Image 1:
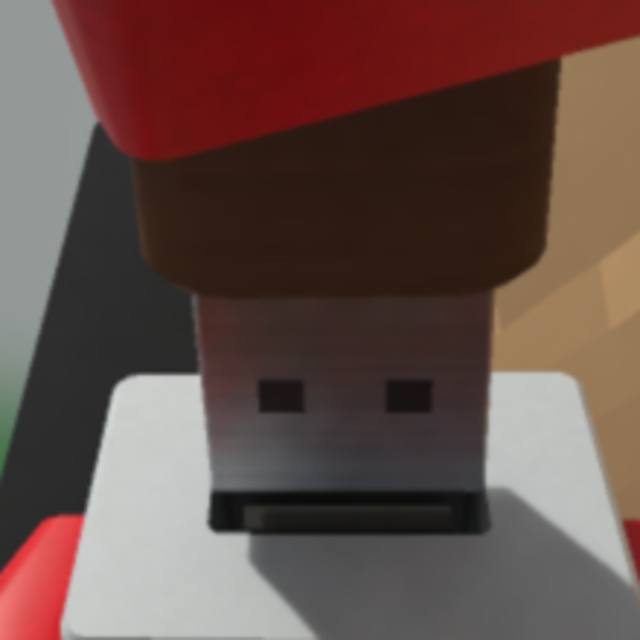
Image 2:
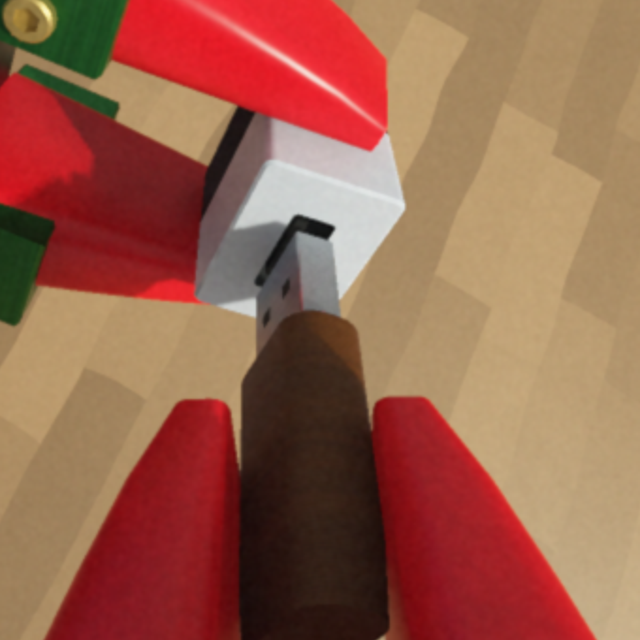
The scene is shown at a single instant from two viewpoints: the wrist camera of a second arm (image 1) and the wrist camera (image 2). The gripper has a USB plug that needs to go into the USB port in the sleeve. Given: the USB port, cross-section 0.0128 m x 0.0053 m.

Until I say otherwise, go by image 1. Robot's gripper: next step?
It's lined up and straight, so slide it straight in.

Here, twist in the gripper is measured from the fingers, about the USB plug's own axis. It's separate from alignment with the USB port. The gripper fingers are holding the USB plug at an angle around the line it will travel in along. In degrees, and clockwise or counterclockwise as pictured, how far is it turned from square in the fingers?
26 degrees, clockwise

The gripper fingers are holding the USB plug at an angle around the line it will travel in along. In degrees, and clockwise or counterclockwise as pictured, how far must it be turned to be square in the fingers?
26 degrees, counterclockwise

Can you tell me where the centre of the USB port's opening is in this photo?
[346, 490]

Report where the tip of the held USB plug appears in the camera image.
[346, 457]

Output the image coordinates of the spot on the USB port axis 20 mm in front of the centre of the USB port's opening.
[337, 113]

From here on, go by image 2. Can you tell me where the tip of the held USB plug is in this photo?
[293, 270]

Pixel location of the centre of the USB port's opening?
[293, 256]

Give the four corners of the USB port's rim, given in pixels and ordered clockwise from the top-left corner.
[294, 212], [338, 226], [291, 296], [251, 284]

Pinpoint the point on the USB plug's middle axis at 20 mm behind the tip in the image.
[301, 428]

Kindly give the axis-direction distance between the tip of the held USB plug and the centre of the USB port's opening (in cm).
0.22

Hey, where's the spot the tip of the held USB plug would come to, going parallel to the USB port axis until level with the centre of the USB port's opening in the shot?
[292, 256]

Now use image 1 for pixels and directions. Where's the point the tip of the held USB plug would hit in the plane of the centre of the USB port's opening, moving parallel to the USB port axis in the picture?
[347, 492]
